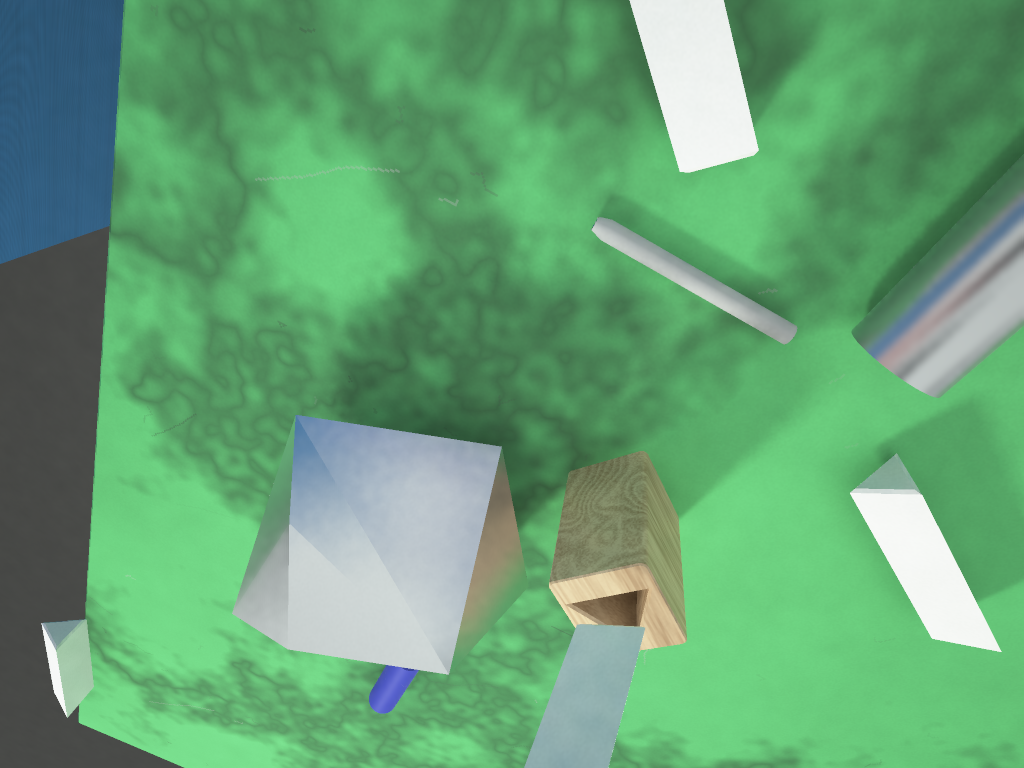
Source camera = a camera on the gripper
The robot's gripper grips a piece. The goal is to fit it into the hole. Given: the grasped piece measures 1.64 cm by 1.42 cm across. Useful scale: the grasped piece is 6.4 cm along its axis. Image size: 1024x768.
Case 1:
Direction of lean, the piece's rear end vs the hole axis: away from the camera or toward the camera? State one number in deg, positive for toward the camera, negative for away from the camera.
-5
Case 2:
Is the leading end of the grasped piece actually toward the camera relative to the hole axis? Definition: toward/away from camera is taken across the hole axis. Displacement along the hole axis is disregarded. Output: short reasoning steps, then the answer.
Tip at [619, 637], hole at [618, 614]
Gap along the axis ≈ 11.0 mm
Pushed straight in, it lands at [621, 596]
Its miss has a component of 18.4 px toward the camera
Scale that way ≈ 2.85 px/mm
Offset = 18.4 / 2.85 = 6.5 mm
=> yes
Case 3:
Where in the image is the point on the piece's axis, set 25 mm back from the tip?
[584, 754]
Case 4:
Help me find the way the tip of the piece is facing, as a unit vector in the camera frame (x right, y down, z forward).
[0.38, -0.55, 0.74]
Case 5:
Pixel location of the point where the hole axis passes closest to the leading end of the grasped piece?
[616, 655]
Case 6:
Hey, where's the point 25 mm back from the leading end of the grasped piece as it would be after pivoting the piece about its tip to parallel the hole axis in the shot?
[614, 756]
